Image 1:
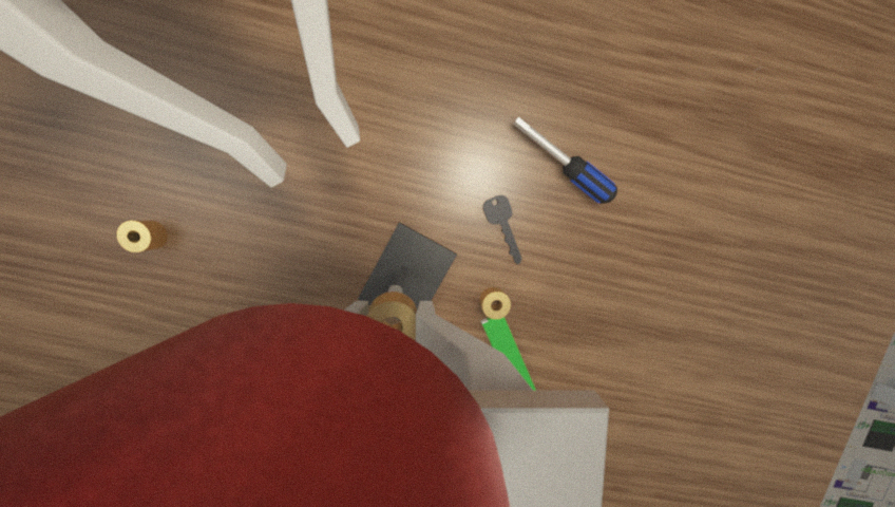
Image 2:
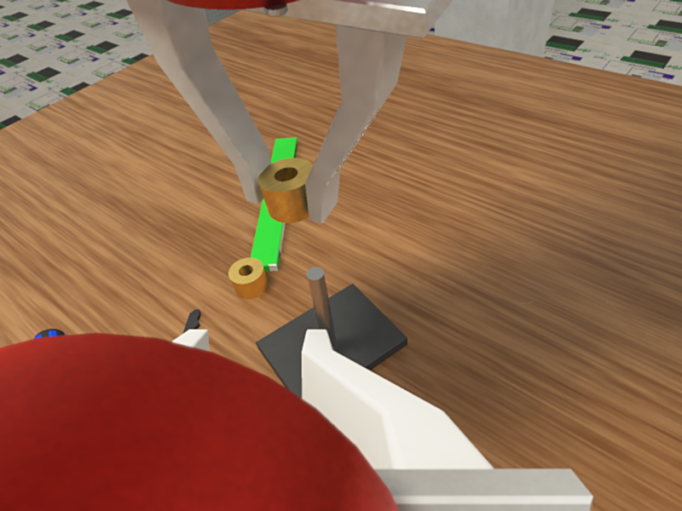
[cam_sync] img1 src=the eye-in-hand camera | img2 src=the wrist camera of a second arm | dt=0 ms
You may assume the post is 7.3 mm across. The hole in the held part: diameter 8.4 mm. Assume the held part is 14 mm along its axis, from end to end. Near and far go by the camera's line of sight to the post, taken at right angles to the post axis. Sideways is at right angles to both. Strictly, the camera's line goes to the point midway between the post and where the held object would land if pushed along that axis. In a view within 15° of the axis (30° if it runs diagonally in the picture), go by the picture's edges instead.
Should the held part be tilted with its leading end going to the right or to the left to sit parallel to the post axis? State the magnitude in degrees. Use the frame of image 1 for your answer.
right, 4°
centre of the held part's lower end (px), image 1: (393, 314)
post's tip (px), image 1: (395, 291)
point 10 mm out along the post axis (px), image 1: (393, 297)
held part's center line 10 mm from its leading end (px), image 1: (392, 323)
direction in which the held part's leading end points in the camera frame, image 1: [-0.13, -0.14, 0.98]
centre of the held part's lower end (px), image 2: (295, 205)
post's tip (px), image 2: (315, 273)
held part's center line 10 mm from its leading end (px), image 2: (288, 183)
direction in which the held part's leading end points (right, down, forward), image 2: [0.16, 0.71, 0.69]
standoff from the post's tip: 36.1 mm
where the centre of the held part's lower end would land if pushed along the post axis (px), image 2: (309, 271)
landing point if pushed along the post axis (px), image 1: (400, 291)

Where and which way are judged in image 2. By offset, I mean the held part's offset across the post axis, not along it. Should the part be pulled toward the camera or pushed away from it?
pulled

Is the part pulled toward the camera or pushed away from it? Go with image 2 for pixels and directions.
pushed
